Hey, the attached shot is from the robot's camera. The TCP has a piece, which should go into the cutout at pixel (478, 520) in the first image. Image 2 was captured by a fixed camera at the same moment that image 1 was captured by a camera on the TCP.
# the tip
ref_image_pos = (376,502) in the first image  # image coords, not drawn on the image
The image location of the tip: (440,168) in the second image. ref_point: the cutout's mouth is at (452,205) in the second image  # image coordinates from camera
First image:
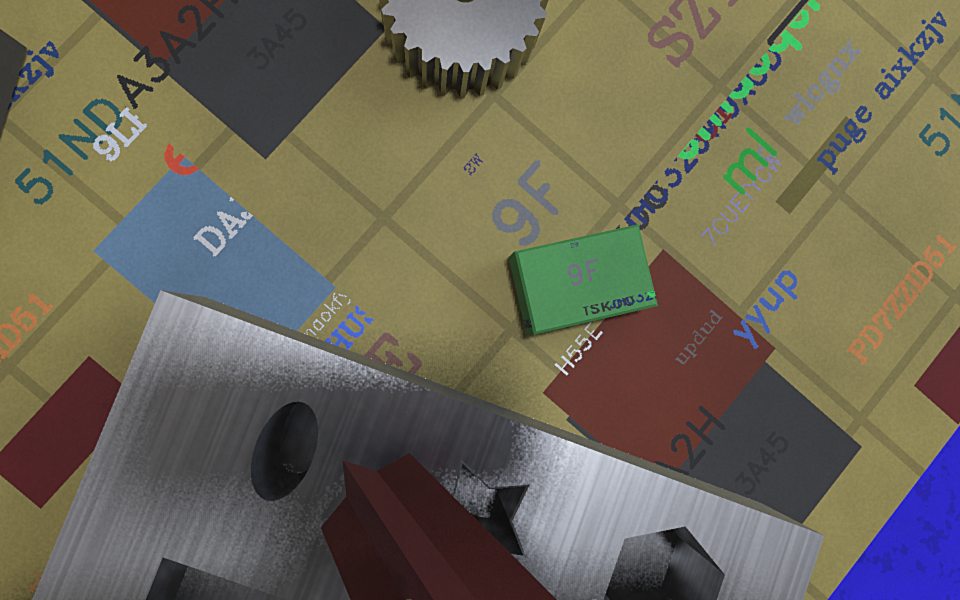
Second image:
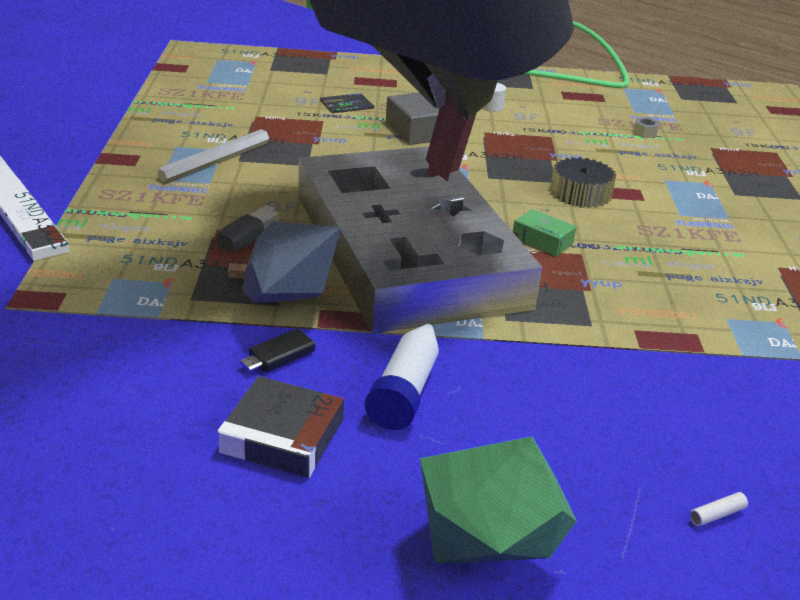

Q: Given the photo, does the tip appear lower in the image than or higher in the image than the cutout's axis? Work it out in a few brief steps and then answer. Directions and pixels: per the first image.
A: Tip at (376,502), cutout at (478,520)
Gap along the axis ≈ 12.5 mm
Pushed straight in, it lands at (381,485)
Its miss has a component of 37.4 px toward the top of the picture
Scale that way ≈ 5.2 px/mm
Offset = 37.4 / 5.2 = 7.2 mm
Final answer: higher

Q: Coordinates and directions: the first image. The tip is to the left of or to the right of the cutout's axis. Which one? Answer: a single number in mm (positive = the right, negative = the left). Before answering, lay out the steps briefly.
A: Tip at (376,502), cutout at (478,520)
Gap along the axis ≈ 12.5 mm
Pushed straight in, it lands at (381,485)
Its miss has a component of 97.0 px to the left
Scale that way ≈ 5.14 px/mm
Offset = 97.0 / 5.14 = 18.9 mm
Final answer: -18.9

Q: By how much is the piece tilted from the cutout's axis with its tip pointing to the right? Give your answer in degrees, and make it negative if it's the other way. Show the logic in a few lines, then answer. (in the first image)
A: Tip at (376,502)
30 mm back along its center line: (431,582)
If it were straight, that would be at (358,563)
The difference has a component of 72.3 px to the right
At about 7.71 px/mm, that's 72.3 / 7.71 = 9.4 mm
Its rear end leans asin(9.4 / 30) = 18° that way, so its tip points to the left
Final answer: -18

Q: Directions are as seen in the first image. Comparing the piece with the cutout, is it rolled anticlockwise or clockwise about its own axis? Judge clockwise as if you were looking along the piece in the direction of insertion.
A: anticlockwise

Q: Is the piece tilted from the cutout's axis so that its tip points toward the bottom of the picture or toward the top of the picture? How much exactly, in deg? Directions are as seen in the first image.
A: up, 7 deg
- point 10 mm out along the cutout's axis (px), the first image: (482,536)
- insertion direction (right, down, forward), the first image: [-0.08, 0.05, 1.00]
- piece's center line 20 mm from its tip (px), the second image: (448,141)
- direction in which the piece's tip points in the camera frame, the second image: [-0.17, 0.60, 0.78]
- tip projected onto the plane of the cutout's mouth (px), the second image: (438,188)
